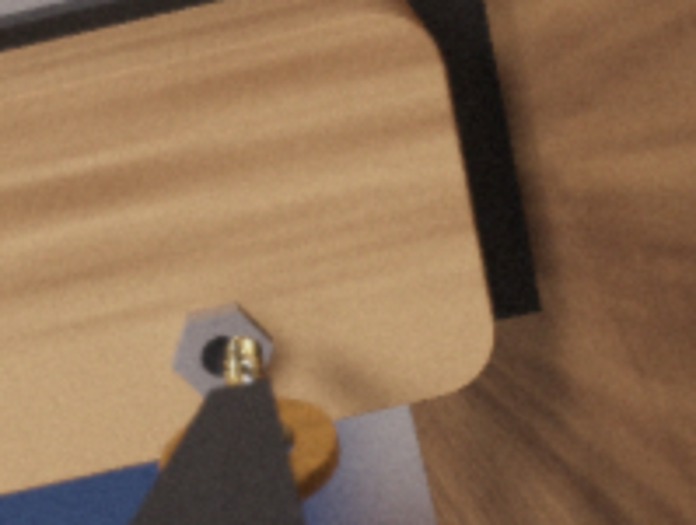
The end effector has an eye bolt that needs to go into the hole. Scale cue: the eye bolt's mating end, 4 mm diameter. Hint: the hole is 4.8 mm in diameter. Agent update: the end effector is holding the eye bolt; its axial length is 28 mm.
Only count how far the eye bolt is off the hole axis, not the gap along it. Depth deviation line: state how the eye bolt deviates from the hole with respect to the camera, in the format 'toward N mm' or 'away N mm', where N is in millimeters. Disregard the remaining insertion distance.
toward 4.0 mm
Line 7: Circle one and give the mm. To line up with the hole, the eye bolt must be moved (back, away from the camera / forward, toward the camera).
Back, away from the camera, 4.0 mm
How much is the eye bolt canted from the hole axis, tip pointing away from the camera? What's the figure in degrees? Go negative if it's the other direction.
-3
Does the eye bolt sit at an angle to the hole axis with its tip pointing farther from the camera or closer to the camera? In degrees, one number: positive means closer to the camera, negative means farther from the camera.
3
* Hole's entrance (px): (222,356)
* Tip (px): (244,352)
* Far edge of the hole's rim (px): (224,377)
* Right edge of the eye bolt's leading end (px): (263,350)
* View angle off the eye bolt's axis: 29°
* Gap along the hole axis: 7.8 mm
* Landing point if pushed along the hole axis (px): (240,320)
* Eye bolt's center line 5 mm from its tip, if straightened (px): (246,373)
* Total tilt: 4°
